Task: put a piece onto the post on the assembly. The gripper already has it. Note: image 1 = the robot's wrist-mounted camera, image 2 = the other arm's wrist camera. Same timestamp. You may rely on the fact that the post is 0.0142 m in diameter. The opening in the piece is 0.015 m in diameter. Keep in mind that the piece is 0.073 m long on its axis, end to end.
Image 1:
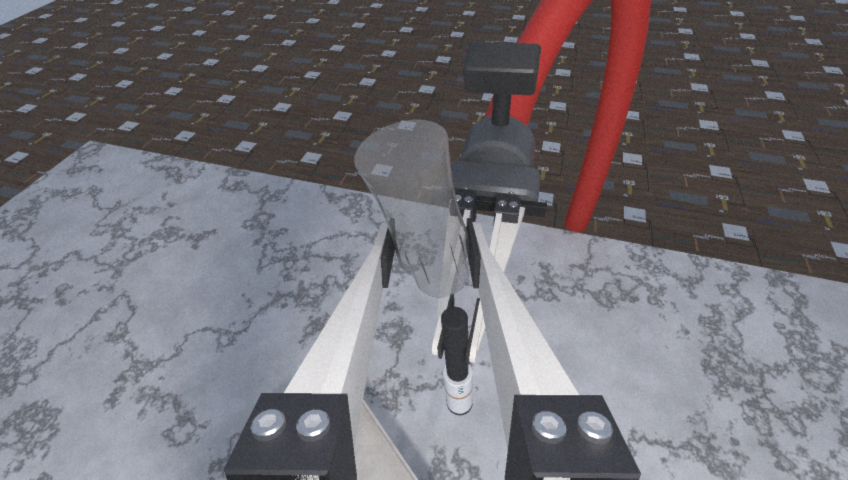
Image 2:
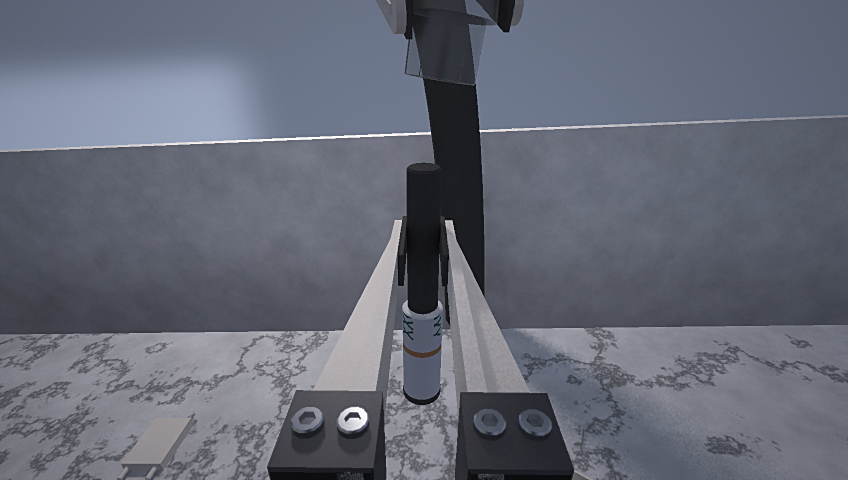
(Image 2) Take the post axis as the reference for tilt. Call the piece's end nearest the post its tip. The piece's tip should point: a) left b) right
b
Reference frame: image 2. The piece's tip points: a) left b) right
a
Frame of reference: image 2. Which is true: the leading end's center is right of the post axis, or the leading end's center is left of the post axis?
right
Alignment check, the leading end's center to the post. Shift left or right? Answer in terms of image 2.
left
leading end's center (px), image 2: (439, 79)
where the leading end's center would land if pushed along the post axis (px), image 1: (445, 311)
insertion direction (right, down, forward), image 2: [-0.01, 0.90, 0.43]
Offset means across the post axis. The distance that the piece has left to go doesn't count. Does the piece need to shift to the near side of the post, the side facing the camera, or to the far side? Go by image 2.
far
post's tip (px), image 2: (424, 166)
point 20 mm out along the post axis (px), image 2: (424, 114)
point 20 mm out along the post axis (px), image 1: (453, 295)
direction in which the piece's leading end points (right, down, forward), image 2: [-0.15, 0.91, 0.40]
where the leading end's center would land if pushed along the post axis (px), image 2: (437, 168)
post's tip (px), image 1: (454, 317)
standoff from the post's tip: 33 mm
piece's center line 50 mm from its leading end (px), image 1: (416, 196)
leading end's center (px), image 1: (442, 274)
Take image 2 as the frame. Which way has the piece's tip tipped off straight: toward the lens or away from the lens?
Toward the lens, by 2°.
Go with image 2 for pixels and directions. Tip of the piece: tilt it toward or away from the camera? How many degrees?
Away, 2°
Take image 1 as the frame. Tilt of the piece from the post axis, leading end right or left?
right
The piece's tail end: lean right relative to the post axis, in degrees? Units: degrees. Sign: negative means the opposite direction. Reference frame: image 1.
-8
